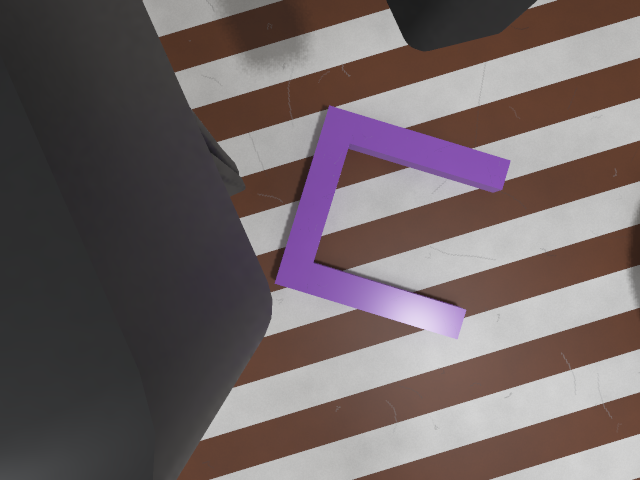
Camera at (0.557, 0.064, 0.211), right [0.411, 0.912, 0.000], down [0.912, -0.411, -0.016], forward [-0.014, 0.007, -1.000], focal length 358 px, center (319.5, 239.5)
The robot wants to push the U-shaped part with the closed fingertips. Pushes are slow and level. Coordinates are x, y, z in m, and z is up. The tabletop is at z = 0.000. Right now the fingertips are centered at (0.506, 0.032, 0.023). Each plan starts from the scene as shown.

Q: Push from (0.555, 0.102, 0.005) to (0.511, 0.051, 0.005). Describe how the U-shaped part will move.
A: It slides along with almost no turn.

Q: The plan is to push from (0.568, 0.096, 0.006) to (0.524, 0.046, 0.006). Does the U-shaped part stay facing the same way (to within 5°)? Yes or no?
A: No

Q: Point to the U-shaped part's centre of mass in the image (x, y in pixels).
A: (372, 216)

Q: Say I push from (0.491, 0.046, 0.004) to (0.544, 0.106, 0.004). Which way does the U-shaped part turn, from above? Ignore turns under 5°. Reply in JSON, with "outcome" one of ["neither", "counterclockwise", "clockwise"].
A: {"outcome": "clockwise"}

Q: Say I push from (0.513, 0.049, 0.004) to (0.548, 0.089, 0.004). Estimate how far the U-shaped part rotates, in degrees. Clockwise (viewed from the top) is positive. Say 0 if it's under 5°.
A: 0

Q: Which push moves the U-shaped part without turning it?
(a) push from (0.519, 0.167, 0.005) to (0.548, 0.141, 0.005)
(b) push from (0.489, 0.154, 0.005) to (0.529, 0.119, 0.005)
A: (b)

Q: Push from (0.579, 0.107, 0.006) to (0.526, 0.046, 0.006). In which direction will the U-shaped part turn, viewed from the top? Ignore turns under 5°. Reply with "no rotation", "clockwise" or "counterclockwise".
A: clockwise

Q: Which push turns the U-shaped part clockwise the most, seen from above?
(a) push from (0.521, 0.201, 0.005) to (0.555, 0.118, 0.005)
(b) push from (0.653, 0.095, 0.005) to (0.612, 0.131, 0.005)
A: (a)

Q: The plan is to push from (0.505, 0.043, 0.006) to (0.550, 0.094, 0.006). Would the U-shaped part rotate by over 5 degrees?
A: No

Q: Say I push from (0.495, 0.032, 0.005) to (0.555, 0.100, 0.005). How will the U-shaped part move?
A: It slides along with almost no turn.

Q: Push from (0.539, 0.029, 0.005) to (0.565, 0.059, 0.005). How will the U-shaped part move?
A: It slides, and turns counterclockwise by about 15° (seen from above).
